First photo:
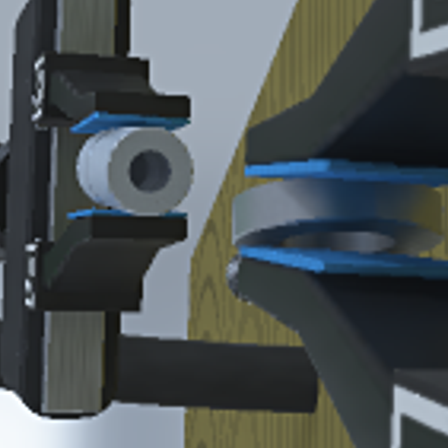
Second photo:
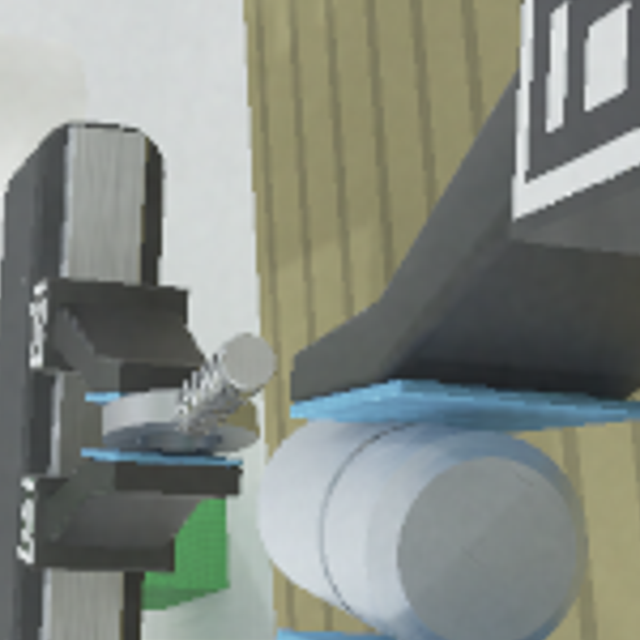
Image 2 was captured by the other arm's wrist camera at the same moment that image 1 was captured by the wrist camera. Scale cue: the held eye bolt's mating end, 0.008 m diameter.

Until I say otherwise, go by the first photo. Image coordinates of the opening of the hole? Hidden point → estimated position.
(150, 171)
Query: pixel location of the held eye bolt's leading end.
(251, 277)
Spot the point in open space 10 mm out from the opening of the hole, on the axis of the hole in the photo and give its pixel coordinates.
(162, 172)
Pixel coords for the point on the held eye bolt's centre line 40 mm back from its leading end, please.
(349, 215)
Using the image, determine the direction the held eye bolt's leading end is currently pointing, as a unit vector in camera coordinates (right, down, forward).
[-0.24, 0.29, 0.93]
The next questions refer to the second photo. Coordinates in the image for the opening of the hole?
(345, 505)
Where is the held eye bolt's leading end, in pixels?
(249, 360)
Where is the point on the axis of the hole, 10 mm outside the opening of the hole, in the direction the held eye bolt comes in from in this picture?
(315, 495)
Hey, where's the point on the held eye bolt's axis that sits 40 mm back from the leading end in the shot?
(173, 431)
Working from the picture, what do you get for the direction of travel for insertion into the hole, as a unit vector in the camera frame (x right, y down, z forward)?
[0.24, 0.05, -0.97]
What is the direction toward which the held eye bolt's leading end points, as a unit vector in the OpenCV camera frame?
[0.30, -0.23, -0.93]
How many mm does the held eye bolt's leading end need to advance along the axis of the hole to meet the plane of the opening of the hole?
55.4 mm
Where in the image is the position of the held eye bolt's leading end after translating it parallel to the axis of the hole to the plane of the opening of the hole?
(385, 363)
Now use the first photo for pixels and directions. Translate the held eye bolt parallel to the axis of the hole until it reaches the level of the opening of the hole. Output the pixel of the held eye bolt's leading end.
(160, 243)
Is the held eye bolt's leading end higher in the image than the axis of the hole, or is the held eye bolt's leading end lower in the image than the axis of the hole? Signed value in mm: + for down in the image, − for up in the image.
13.9
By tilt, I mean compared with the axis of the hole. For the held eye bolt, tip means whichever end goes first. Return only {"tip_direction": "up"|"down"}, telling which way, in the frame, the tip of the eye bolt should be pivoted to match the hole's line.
{"tip_direction": "up"}
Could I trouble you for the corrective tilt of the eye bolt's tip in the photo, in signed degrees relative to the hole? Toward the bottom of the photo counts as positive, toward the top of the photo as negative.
-17°
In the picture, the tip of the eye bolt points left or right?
right
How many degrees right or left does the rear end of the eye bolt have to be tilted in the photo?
2° right.
